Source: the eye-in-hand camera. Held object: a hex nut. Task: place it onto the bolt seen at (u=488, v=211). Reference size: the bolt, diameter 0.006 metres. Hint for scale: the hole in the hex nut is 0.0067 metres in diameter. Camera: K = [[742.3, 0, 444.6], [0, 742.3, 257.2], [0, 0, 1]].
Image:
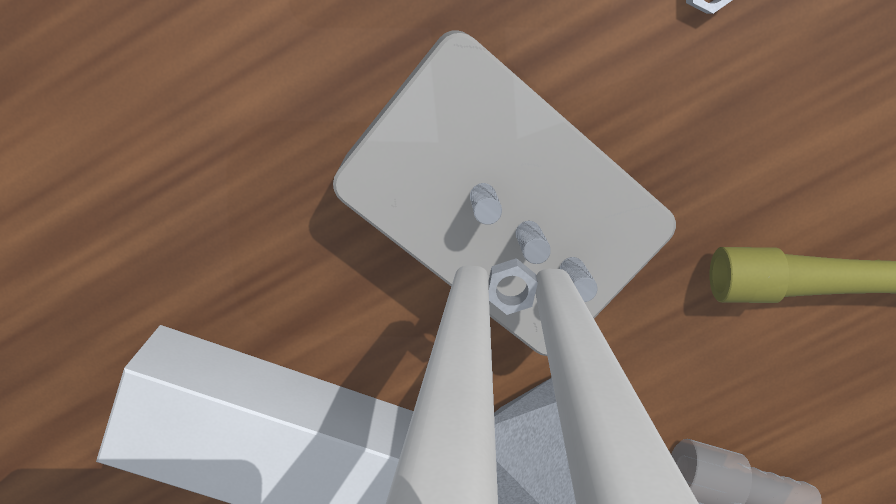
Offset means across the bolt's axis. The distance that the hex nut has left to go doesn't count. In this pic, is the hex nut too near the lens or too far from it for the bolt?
Too far
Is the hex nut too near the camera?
No
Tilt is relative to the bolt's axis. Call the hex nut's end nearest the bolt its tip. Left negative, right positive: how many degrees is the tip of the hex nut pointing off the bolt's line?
4°
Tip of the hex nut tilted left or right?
Right
